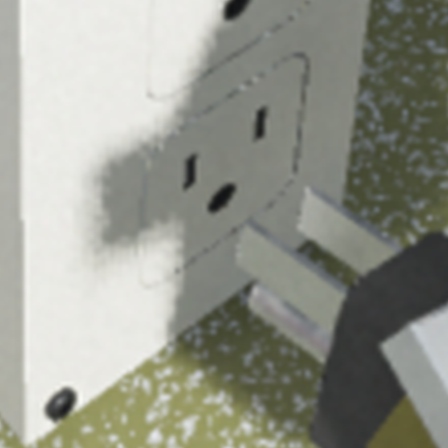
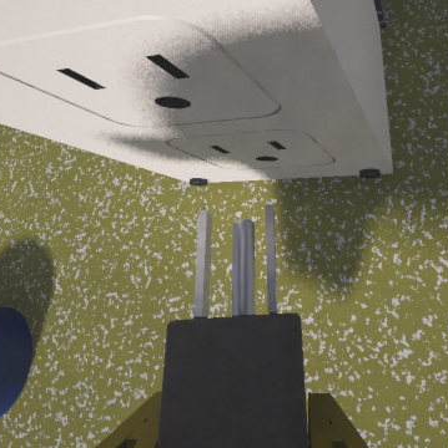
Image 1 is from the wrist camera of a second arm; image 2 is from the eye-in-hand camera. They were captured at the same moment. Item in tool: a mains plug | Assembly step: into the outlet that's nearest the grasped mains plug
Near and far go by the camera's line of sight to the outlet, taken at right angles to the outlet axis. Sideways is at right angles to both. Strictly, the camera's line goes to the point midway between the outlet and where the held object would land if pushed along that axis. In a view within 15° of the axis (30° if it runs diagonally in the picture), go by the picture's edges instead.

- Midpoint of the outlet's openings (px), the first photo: [223, 171]
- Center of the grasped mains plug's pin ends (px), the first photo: [265, 254]
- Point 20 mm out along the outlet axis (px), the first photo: [325, 269]
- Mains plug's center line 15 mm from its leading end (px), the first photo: [353, 318]
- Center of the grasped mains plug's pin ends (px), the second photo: [240, 215]
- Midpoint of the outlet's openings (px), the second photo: [257, 153]
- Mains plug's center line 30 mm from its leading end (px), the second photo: [239, 393]
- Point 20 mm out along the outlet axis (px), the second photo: [253, 253]
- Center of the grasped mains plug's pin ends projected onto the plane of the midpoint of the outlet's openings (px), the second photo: [243, 155]
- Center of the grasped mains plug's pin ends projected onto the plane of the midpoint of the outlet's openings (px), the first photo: [202, 192]
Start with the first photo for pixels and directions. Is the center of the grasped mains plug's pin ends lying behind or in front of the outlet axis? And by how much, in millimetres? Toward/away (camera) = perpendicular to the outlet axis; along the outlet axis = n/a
In front, 0.5 mm
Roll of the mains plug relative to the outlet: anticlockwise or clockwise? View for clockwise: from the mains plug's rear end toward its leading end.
Clockwise
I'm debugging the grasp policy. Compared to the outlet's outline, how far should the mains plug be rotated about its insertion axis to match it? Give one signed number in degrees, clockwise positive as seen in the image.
-17.4°
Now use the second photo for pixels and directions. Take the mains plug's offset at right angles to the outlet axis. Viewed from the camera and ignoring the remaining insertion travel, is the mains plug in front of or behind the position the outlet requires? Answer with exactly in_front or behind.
behind
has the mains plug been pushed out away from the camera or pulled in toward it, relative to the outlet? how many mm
pushed out away from the camera, 2.8 mm
